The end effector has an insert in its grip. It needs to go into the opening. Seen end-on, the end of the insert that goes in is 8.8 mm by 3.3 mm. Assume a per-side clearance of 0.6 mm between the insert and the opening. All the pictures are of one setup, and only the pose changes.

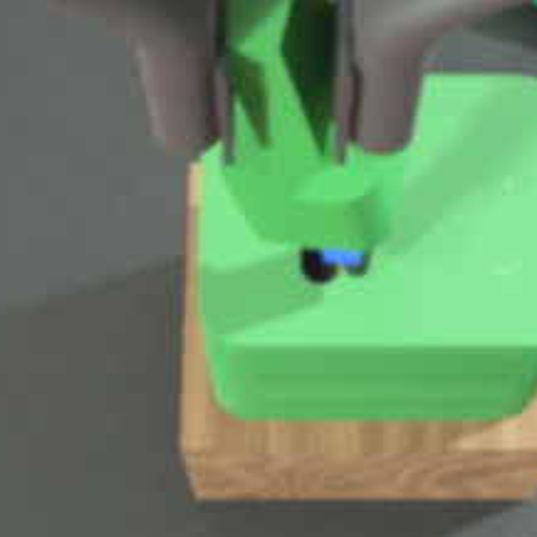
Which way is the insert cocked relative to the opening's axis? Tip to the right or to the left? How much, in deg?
12° right

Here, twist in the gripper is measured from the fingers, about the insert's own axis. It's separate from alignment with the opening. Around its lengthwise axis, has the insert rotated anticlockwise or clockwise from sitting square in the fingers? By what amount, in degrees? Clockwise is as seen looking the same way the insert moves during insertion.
12° clockwise

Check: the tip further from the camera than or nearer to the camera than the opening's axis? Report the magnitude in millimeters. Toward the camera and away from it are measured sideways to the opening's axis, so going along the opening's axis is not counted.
1.1 mm nearer

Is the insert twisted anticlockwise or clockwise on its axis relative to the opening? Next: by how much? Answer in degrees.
12° clockwise

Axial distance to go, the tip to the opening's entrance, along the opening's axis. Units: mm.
3.5 mm

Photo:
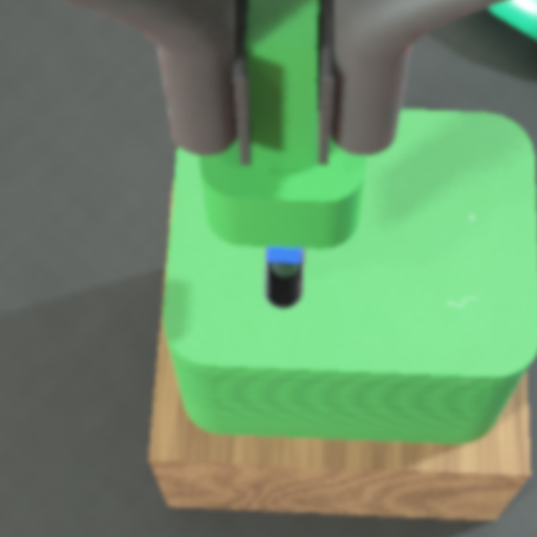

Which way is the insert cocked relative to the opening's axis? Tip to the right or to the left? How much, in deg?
0°

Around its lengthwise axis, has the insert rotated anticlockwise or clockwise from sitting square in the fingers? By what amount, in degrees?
2° clockwise

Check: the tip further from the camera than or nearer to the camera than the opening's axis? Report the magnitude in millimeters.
0.3 mm nearer

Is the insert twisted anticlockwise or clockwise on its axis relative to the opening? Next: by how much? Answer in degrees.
0°

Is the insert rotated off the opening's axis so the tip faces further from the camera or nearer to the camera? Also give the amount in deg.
0°

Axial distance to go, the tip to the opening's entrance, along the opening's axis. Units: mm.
9.2 mm

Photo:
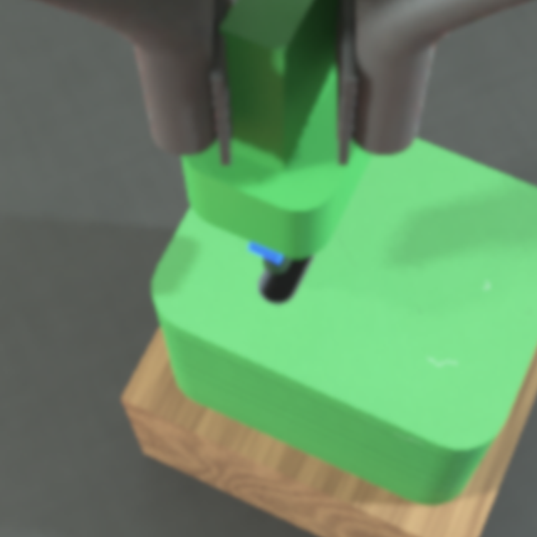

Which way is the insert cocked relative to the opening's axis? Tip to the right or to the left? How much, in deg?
0°

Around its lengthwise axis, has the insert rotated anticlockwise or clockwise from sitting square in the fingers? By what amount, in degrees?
25° clockwise

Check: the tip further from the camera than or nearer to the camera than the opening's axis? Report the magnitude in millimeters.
0.5 mm nearer

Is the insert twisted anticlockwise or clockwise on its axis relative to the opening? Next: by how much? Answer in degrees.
0°

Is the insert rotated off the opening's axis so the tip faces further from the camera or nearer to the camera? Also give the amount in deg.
0°

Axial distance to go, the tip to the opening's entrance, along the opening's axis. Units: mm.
8.6 mm

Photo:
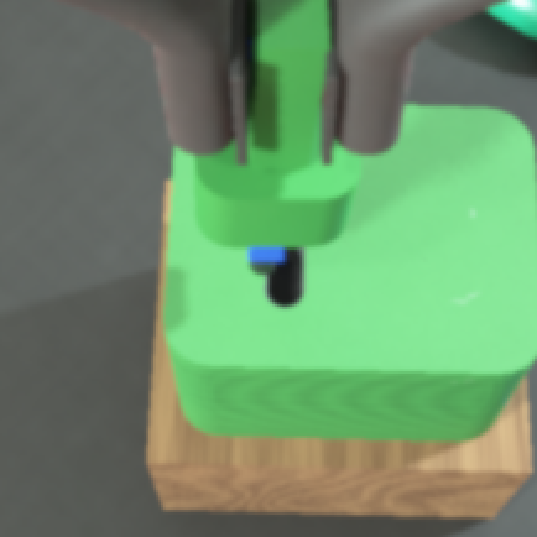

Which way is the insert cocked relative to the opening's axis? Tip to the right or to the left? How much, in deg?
3° left

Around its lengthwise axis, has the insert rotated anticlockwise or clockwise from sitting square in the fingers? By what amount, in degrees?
3° anticlockwise

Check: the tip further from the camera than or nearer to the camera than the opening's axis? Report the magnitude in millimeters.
0.3 mm further

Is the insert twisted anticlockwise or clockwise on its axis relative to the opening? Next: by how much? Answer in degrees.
4° anticlockwise

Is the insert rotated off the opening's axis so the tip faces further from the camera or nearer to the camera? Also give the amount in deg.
0°

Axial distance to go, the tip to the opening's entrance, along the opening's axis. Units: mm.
7.3 mm

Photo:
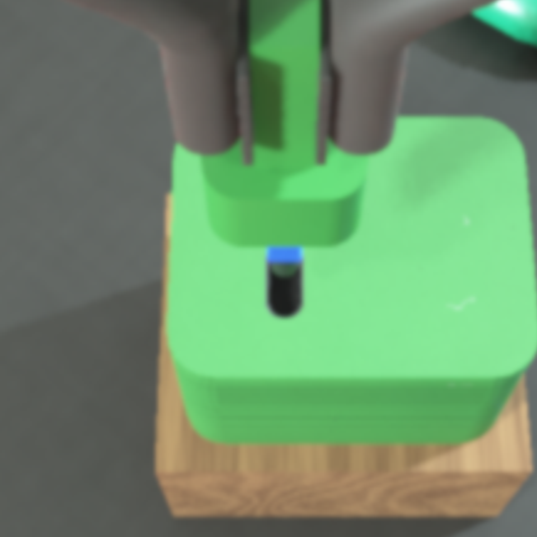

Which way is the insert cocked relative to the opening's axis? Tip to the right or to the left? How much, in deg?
0°

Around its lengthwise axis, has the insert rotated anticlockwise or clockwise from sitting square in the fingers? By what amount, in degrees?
0°

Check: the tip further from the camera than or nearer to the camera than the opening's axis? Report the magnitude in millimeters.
0.0 mm

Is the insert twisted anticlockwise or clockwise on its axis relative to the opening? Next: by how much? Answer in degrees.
0°

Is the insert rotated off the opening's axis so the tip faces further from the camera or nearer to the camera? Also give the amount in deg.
0°

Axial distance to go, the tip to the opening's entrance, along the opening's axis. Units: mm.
11.7 mm
